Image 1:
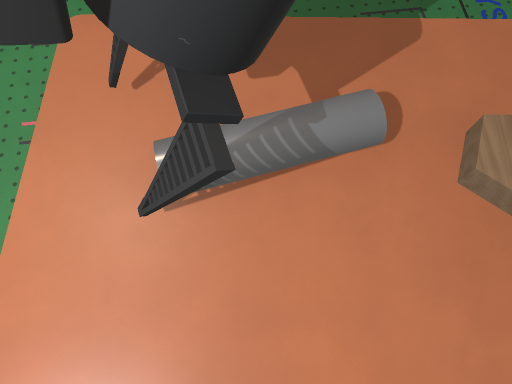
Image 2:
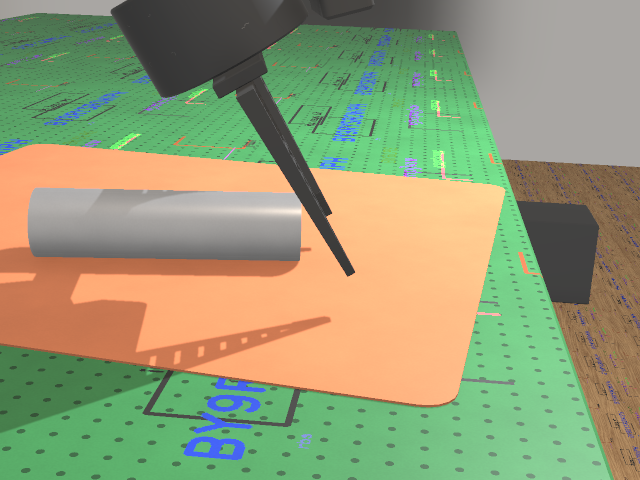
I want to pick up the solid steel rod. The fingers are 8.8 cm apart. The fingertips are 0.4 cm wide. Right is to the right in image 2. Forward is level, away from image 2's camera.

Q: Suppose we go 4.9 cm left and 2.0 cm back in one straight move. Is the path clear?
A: No
